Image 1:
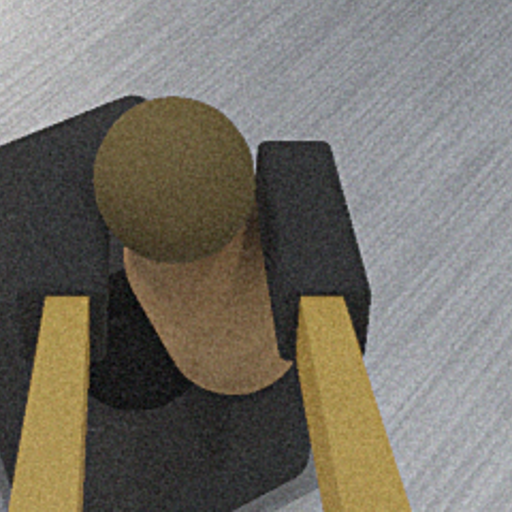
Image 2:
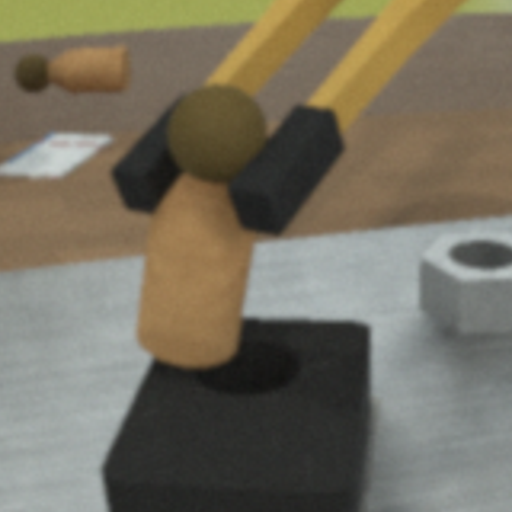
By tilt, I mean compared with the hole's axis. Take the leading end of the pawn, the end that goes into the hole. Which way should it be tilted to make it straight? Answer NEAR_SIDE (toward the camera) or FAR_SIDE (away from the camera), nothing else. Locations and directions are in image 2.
NEAR_SIDE
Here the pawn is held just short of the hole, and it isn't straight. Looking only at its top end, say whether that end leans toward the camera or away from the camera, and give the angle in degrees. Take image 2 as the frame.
Toward the camera, 2°
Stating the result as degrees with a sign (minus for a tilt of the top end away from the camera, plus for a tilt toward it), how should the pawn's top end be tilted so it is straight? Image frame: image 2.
-2°
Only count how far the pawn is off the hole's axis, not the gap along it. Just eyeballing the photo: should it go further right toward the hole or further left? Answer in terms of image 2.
It should go further right.
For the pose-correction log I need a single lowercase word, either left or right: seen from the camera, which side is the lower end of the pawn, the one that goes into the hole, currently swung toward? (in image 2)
left
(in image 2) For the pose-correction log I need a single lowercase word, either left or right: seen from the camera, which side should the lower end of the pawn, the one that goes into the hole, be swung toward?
right
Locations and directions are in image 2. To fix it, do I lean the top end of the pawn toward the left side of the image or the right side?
Left side
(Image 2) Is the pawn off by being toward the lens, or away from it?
Away from the lens, 9 mm.
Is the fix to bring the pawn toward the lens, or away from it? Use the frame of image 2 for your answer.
Toward the lens, 9 mm.
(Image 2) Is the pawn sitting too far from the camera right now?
Yes
